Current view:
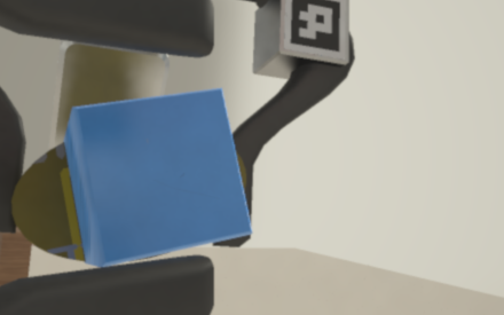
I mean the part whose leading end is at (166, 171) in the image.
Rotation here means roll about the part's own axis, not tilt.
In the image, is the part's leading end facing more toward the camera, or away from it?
toward
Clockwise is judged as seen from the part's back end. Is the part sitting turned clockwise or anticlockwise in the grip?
clockwise
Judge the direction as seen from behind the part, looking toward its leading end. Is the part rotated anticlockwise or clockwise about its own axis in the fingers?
clockwise
